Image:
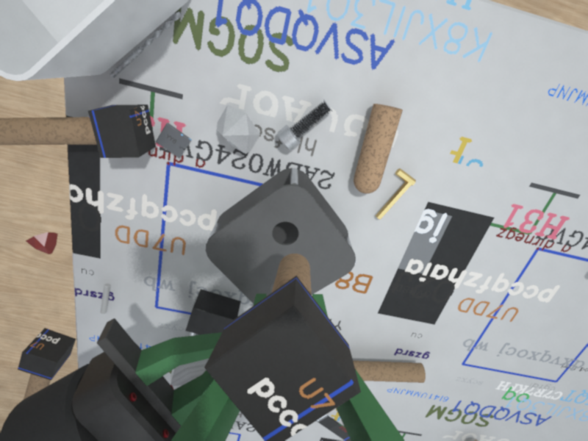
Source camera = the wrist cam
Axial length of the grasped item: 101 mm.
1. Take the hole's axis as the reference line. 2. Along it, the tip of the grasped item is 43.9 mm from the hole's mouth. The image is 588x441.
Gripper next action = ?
Tilt the grasped item's tail end 2 degrees to the right and 17 degrees away from the viewer, pivoting on its tip. Move the grasped item 5.9 mm to the left and 1.4 mm away from the viewer. Then slide it straight in.
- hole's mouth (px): (285, 233)
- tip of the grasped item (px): (294, 268)
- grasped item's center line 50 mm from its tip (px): (290, 303)
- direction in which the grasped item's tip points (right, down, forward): [0.03, -0.14, 0.99]
